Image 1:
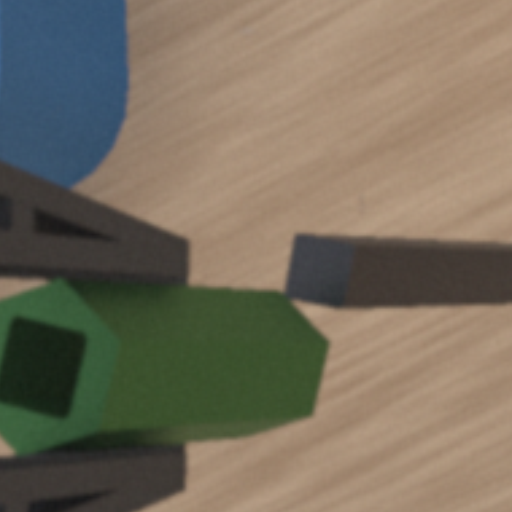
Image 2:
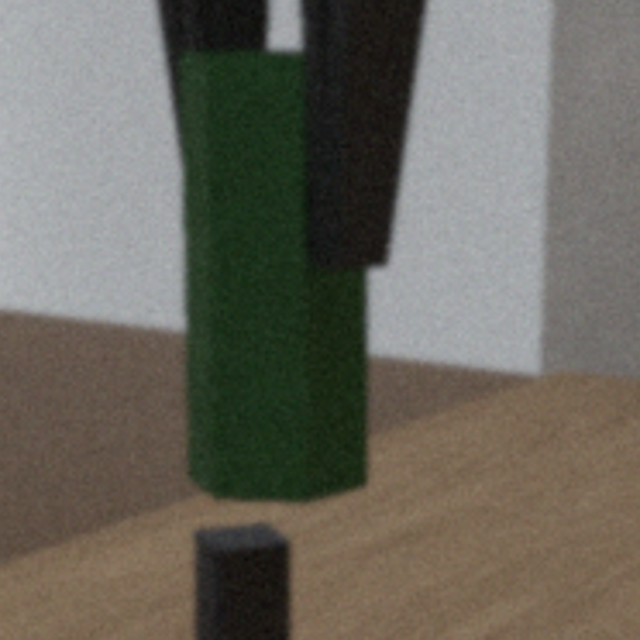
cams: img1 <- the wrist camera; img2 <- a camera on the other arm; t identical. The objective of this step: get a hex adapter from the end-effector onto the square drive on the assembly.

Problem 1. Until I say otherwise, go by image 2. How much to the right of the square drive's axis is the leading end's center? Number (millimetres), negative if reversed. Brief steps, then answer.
Leading end at (277, 486), square drive at (242, 536)
Gap along the axis ≈ 6.2 mm
Pushed straight on, it lands at (277, 564)
Its miss has a component of 35.0 px to the right
Scale that way ≈ 12.86 px/mm
Offset = 35.0 / 12.86 = 2.7 mm
Final answer: 2.7
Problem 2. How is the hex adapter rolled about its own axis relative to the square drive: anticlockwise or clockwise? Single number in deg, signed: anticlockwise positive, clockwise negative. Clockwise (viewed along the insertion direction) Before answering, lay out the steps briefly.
Across its leading end, its midline runs from (200, 491) to (352, 480)
Matched to the square drive, that would run from (201, 492) to (351, 479)
So it's rolled about 2° clockwise
Final answer: -2
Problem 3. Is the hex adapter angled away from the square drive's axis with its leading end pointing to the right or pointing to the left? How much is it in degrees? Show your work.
Leading end at (277, 486)
30 mm back along its center line: (273, 76)
If it were straight, that would be at (276, 76)
The difference has a component of 2.8 px to the left
At about 14.01 px/mm, that's 2.8 / 14.01 = 0.2 mm
Its rear end leans asin(0.2 / 30) = 0° that way
Final answer: 0°
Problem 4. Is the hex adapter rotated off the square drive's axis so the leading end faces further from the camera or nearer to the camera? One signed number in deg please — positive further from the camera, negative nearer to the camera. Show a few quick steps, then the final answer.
If it were straight, the hex adapter would be seen about 76° from end-on
It's seen about 78° from end-on
Its rear end leans 78 - 76 = 2° further from the camera, so its leading end points nearer to the camera
Final answer: -2
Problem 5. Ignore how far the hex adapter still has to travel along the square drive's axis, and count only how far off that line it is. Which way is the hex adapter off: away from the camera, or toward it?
toward
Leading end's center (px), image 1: (265, 364)
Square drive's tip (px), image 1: (318, 271)
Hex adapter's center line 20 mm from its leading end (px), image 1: (133, 366)
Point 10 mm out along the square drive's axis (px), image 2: (241, 412)
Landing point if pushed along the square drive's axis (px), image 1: (300, 361)
